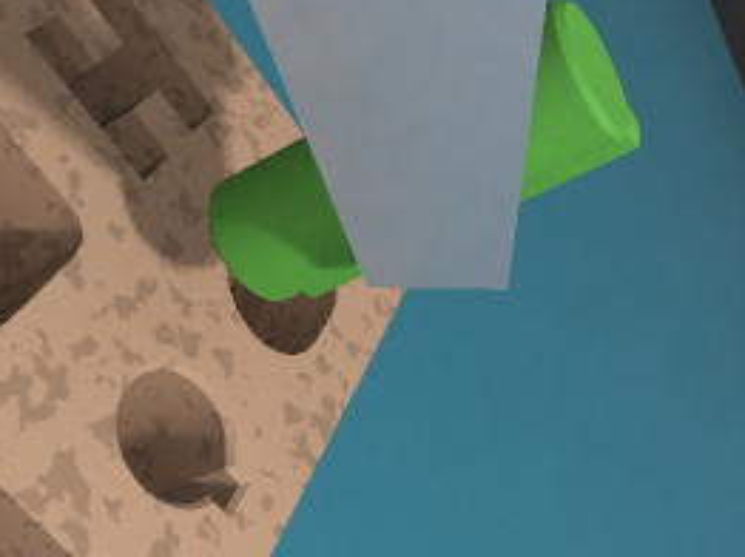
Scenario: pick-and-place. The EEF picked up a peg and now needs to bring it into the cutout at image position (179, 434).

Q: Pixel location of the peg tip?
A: (251, 242)
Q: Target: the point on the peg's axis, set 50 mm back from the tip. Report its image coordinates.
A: (596, 67)
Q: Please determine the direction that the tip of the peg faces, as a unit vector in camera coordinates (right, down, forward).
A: [-0.86, 0.34, 0.39]
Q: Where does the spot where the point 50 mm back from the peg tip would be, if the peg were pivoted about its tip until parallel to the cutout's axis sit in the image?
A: (592, 80)
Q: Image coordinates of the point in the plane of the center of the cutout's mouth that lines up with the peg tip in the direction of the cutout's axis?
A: (183, 274)
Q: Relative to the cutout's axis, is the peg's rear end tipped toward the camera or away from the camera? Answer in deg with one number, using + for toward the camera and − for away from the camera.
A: -4
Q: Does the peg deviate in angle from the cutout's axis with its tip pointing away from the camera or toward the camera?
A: toward
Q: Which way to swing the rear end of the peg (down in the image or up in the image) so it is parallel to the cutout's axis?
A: down
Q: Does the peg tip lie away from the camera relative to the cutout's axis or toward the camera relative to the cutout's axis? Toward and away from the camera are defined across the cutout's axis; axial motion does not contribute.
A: away
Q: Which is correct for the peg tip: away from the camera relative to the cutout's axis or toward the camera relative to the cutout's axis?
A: away
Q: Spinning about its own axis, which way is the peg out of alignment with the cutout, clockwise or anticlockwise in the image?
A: It's out anticlockwise.
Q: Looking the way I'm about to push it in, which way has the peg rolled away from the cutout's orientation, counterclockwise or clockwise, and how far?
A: Counterclockwise, 20°.
